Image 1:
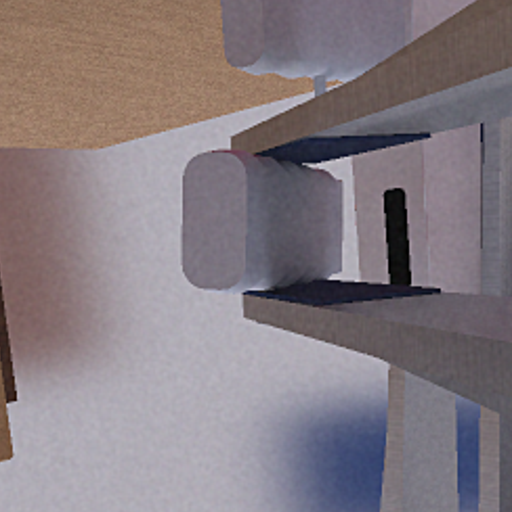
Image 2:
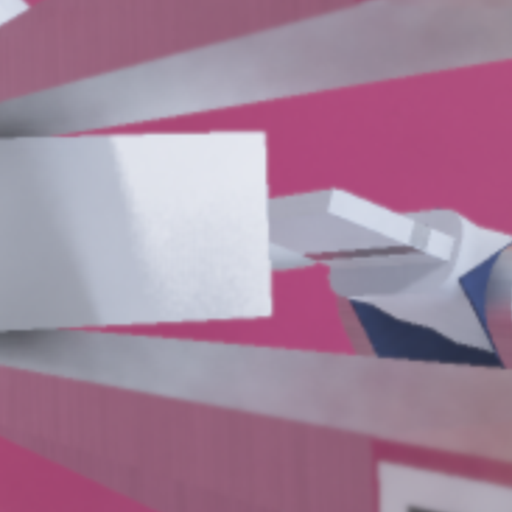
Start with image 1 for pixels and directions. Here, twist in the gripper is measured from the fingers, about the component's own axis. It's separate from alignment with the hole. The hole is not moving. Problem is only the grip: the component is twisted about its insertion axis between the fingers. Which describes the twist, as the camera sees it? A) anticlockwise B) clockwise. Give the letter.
B
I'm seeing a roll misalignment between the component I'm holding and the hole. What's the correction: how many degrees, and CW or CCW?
3.9° CCW
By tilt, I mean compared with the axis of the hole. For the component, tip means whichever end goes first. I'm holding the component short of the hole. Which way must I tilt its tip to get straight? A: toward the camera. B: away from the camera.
A
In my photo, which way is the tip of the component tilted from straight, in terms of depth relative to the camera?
Away from the camera
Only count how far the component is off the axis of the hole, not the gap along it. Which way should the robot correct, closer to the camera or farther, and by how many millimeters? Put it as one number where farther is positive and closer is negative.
-3.2 mm
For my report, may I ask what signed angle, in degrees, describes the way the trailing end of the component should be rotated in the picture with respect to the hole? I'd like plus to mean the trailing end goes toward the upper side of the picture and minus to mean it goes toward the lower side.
-1.8°
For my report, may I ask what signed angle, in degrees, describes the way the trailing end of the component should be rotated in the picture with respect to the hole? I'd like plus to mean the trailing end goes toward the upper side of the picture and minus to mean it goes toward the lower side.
-1.8°
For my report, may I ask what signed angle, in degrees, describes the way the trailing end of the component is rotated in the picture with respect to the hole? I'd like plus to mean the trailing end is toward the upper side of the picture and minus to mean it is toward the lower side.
+1.8°
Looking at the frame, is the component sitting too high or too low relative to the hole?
Too high
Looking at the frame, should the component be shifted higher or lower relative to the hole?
Lower
